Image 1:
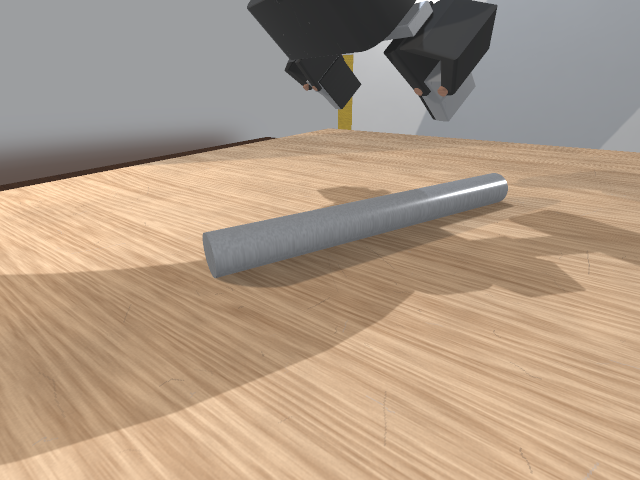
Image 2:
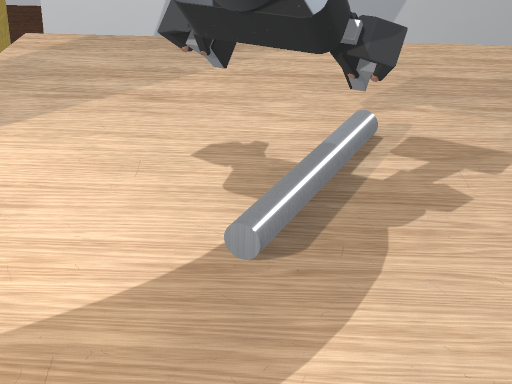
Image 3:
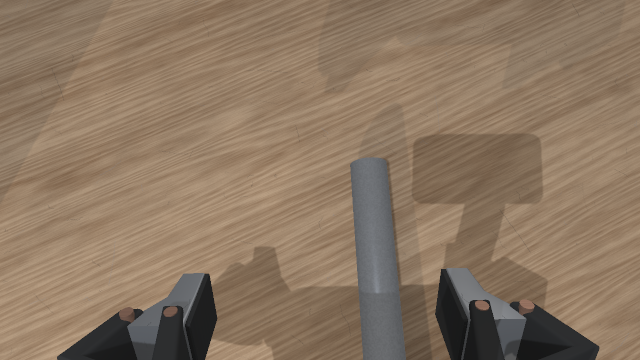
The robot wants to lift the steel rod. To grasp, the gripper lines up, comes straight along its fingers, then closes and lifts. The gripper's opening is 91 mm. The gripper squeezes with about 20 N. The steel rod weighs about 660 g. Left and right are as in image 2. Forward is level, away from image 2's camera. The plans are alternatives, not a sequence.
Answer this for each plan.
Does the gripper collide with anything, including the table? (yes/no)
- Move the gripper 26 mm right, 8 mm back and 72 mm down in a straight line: yes
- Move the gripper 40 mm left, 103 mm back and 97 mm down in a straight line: yes
